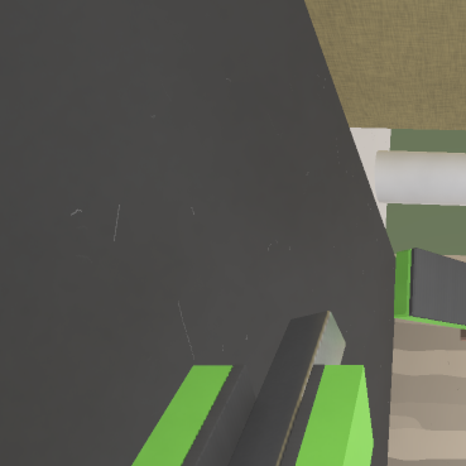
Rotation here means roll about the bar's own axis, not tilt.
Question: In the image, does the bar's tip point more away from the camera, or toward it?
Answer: Away

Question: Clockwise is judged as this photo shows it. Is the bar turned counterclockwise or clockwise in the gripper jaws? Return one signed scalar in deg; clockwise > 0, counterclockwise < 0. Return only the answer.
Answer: -15
